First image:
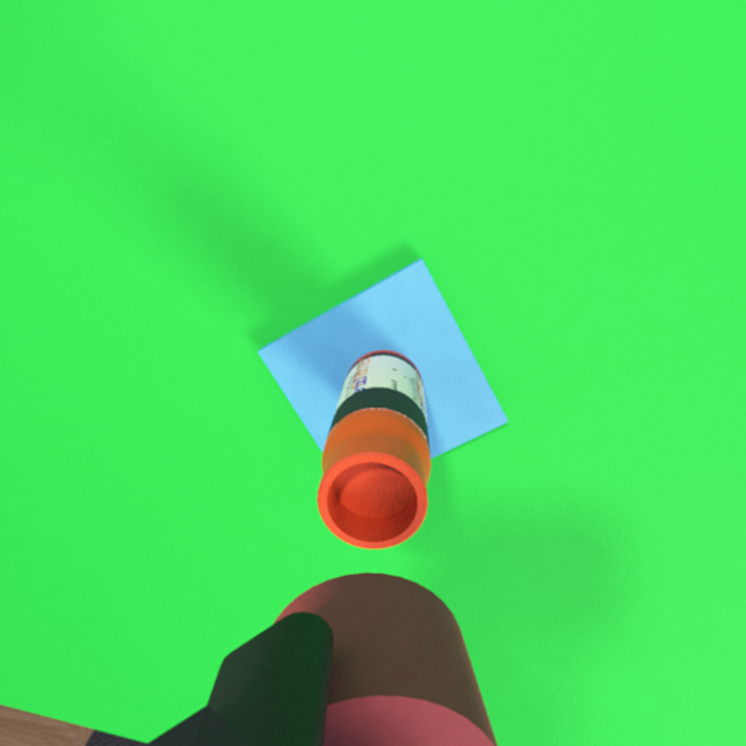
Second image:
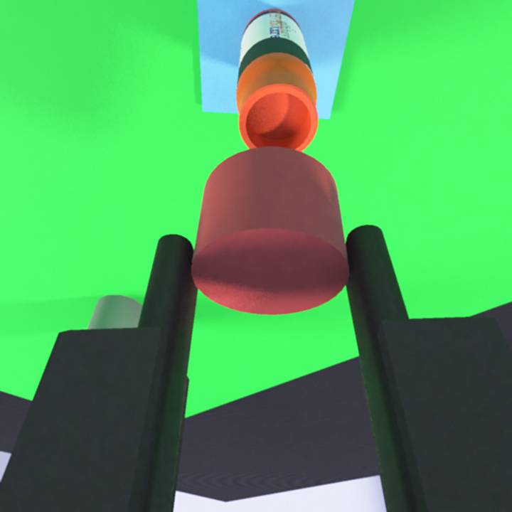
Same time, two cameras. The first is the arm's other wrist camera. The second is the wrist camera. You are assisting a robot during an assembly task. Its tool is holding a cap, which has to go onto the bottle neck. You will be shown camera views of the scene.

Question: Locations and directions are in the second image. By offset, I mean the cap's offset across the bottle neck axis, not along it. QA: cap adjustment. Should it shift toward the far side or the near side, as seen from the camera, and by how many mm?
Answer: Far side, 1.4 mm
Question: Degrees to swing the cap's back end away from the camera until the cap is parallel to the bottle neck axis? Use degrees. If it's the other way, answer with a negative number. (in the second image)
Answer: -7
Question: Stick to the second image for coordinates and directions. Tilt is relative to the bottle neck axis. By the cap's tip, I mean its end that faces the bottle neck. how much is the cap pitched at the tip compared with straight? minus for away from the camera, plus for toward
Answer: +7°
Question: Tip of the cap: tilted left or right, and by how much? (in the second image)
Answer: Right by 2°
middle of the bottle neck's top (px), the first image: [372, 503]
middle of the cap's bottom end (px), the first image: [364, 659]
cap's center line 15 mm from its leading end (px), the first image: [370, 740]
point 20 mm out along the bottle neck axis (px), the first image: [366, 554]
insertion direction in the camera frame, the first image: [0.05, -0.30, 0.95]
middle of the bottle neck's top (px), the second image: [278, 125]
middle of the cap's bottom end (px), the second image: [270, 200]
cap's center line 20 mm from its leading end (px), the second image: [269, 264]
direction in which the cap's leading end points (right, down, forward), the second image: [0.03, -0.81, 0.59]
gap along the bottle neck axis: 43.4 mm
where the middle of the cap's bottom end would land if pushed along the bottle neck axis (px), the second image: [267, 122]
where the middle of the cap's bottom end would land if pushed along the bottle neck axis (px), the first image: [376, 516]
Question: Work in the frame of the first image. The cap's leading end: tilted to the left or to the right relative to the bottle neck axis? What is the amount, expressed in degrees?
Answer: left, 7°
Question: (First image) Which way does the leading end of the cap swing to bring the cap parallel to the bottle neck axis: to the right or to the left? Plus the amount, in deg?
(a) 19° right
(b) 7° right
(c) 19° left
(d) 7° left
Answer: b
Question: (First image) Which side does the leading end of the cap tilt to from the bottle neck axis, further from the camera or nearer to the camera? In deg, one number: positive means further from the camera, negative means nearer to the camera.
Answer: 4
